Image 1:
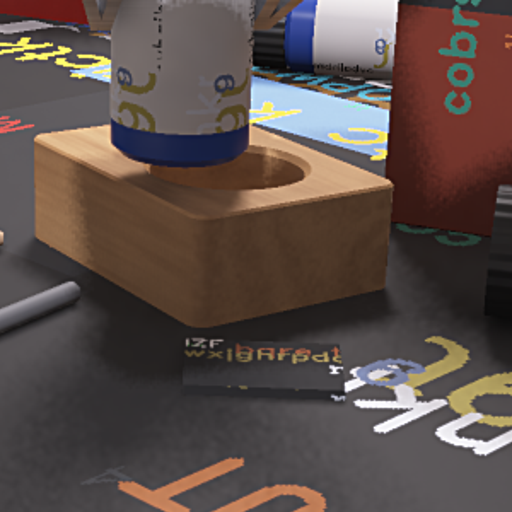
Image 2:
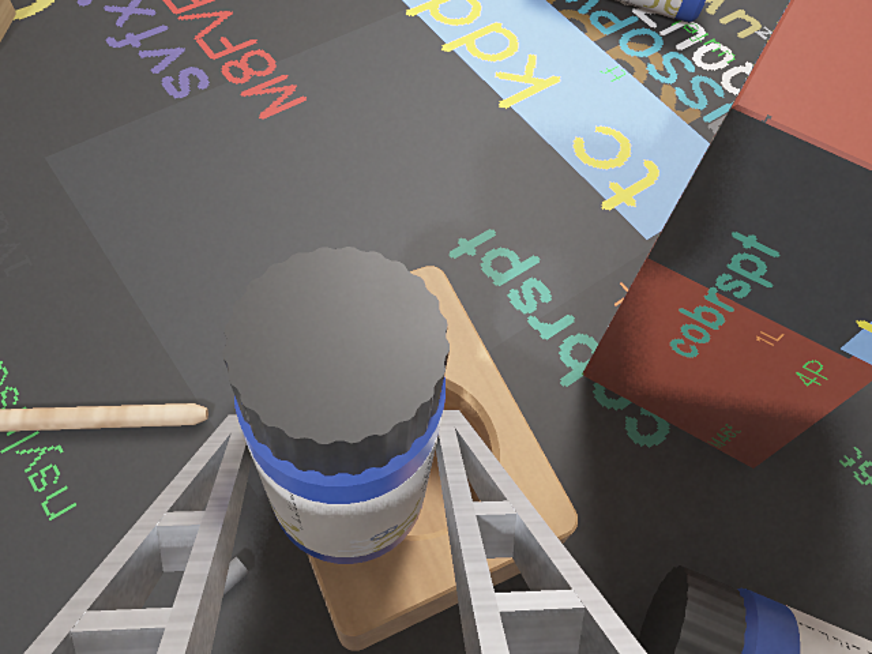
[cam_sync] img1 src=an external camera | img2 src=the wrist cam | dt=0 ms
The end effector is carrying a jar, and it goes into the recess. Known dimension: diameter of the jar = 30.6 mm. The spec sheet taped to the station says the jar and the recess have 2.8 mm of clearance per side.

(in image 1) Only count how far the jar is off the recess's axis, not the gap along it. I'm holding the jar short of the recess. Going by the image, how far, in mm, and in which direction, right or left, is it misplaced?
10.9 mm, left

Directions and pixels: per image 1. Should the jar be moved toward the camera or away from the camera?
away from the camera

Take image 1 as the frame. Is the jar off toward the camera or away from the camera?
toward the camera
